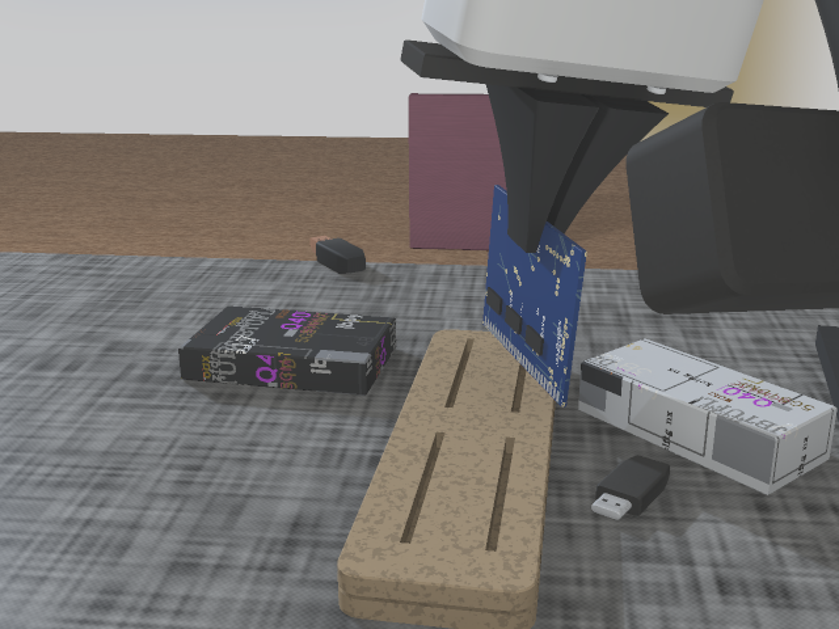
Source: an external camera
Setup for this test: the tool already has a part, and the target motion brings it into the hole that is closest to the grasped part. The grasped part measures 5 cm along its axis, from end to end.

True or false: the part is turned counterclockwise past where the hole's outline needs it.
True
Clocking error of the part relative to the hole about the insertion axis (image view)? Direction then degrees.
CCW 31 deg
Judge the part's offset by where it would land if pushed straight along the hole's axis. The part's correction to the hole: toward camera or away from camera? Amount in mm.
Away from camera, 3 mm.
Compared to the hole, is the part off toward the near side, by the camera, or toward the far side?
Toward the near side, 3 mm.
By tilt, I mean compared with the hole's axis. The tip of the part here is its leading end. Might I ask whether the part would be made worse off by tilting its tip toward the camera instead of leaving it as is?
No
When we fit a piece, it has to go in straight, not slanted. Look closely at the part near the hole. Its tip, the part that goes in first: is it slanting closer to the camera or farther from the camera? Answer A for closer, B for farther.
B
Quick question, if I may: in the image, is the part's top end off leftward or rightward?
It is off 4° rightward.
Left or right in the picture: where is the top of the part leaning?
Right
